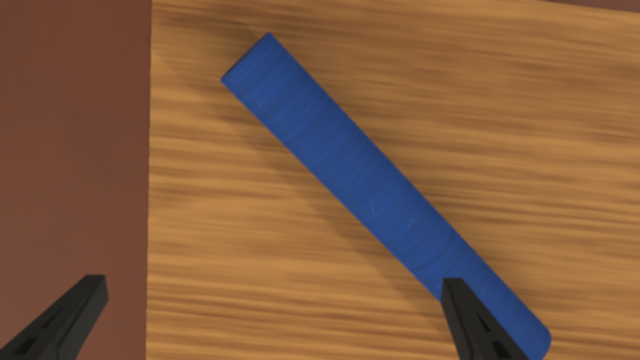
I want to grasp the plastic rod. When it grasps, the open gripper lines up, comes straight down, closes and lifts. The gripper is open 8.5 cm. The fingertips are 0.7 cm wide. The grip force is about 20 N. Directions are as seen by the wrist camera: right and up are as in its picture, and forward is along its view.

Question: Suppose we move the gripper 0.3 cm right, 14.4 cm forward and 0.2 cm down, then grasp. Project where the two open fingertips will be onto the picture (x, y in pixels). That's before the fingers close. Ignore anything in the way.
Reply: (214, 239) and (388, 241)

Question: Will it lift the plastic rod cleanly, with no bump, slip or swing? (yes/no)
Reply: no
